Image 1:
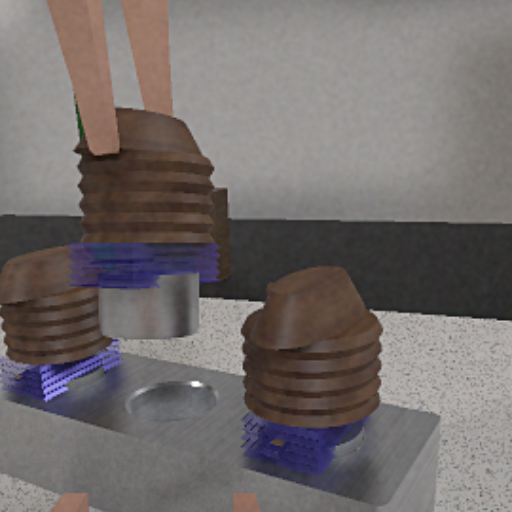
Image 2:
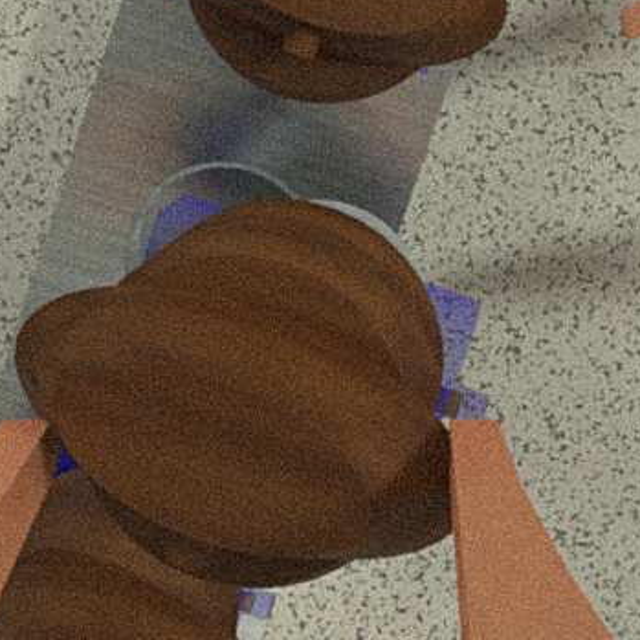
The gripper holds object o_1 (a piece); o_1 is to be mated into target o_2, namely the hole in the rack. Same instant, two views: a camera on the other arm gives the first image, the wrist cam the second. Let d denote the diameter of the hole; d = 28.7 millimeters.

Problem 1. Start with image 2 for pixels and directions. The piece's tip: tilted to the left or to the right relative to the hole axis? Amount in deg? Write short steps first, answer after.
Tip at (322, 300)
50 mm back along its center line: (234, 429)
If it were straight, that would be at (333, 433)
The difference has a component of 98.6 px to the left
At about 10.12 px/mm, that's 98.6 / 10.12 = 9.7 mm
Its rear end leans asin(9.7 / 50) = 11° that way, so its tip points to the right
Answer: 11 degrees right
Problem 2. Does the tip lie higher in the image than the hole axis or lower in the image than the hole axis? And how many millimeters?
0.6 mm higher
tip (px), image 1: (149, 332)
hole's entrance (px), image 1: (172, 399)
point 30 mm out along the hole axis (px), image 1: (164, 311)
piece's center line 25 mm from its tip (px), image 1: (148, 244)
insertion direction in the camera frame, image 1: [0.05, 0.94, 0.34]
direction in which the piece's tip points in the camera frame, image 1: [0.00, 0.99, 0.16]
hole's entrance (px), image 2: (222, 258)
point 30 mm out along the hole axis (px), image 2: (210, 310)
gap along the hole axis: 28.6 mm
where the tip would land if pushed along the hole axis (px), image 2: (319, 252)
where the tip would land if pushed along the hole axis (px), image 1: (158, 421)
